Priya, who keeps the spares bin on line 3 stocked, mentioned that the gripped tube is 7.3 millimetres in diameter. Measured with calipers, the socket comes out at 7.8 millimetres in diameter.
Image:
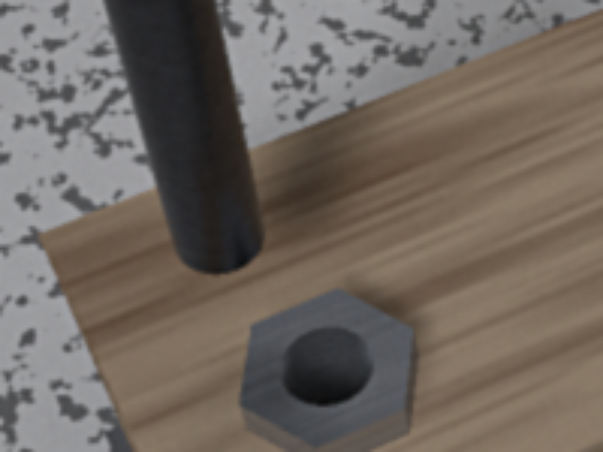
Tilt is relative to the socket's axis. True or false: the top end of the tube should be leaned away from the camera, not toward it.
True
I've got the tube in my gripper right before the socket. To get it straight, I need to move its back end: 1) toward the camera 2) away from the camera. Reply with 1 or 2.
2
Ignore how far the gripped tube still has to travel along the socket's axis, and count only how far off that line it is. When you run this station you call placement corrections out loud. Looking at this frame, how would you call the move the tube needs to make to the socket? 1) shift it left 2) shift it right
2
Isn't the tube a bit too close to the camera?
No
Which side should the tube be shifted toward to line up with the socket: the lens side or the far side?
the lens side
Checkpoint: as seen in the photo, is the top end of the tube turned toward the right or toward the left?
right
